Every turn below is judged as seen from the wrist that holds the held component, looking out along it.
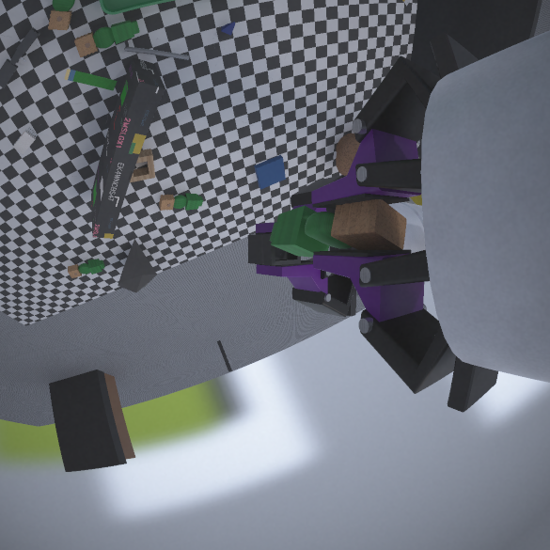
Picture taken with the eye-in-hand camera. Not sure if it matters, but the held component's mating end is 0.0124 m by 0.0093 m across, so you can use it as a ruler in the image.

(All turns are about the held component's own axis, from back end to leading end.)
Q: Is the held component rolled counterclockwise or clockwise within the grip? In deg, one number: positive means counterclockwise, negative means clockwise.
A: -20.2
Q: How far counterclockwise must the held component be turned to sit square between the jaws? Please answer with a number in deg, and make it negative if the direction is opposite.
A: 20.2
